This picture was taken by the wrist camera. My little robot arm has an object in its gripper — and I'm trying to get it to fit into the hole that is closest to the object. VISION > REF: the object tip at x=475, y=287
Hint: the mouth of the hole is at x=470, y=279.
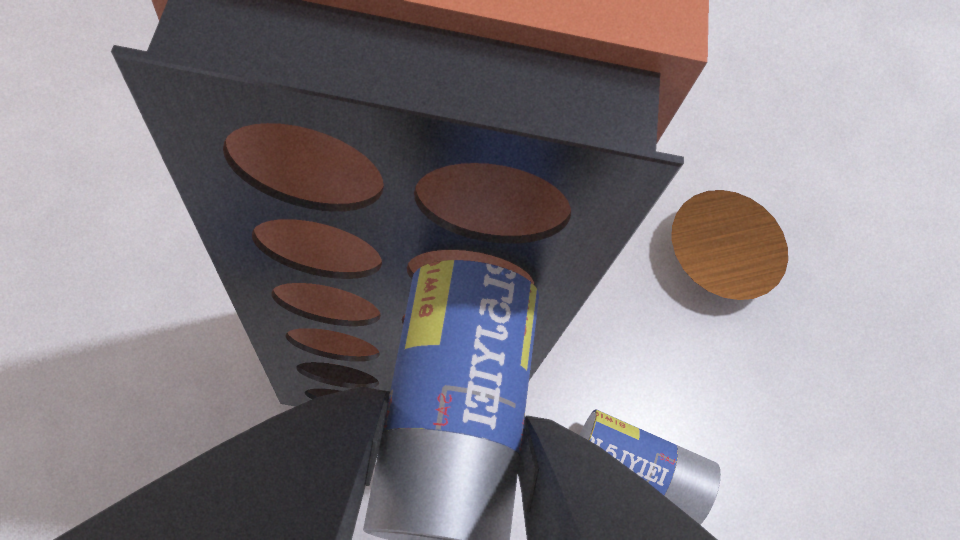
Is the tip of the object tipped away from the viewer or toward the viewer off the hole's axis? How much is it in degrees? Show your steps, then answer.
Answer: Tip at x=475, y=287
30 mm back along its center line: x=452, y=432
If it were straight, that would be at x=452, y=432
The difference has a component of 0.0 px toward the viewer
At about 1.13 px/mm, that's 0.0 / 1.13 = 0.0 mm
Its tail end leans asin(0.0 / 30) = 0° that way
=> 0 deg
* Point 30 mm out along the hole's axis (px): x=446, y=423
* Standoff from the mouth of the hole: 1.5 mm
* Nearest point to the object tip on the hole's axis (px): x=469, y=285
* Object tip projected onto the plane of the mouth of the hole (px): x=476, y=280
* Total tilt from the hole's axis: 0 deg
